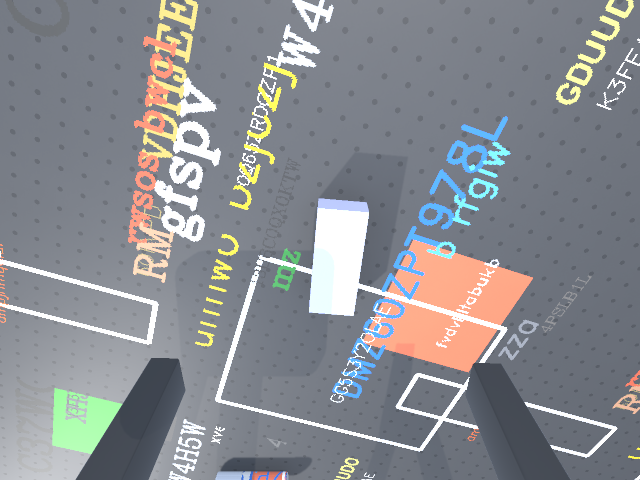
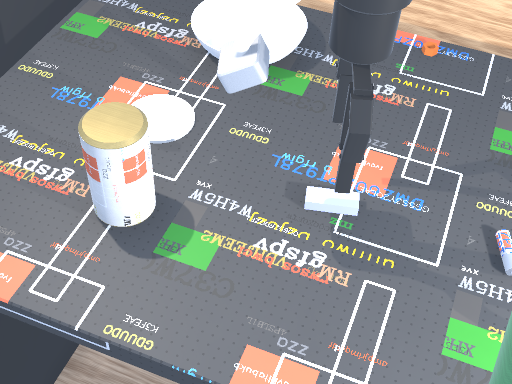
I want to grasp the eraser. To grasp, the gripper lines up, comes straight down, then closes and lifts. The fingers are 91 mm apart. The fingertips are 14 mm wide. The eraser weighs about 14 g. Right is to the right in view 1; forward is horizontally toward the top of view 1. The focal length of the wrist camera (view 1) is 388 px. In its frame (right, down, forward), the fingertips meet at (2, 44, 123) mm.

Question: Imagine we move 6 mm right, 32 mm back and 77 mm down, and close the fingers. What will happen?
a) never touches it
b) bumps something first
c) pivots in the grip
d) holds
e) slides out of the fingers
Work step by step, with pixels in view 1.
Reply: Open fingertips: (251, 310) and (422, 312)
Their height above the table: 7 mm
Way in: clear.
The fingers overlap it by 6 mm from their tips.
Width at the pads: 22 mm
Once gripped, the pads press on it head-on.
Weight: about 14 g
Center of mass: (336, 259), 28 mm horizontally from the middle of where it's gripped
The pads can hold that.
Answer: d

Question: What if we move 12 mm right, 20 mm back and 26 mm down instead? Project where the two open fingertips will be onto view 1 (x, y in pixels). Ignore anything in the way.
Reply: (241, 362) and (468, 365)

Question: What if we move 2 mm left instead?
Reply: (177, 375) and (463, 380)

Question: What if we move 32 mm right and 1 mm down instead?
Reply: (282, 374) and (568, 379)

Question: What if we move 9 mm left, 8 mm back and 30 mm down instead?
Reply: (187, 332) and (416, 335)
